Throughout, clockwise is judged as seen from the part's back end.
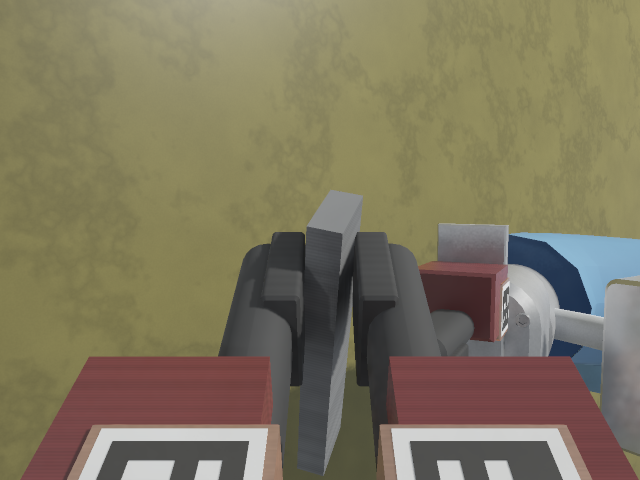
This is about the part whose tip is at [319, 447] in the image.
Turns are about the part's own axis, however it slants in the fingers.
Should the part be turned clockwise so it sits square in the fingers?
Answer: no
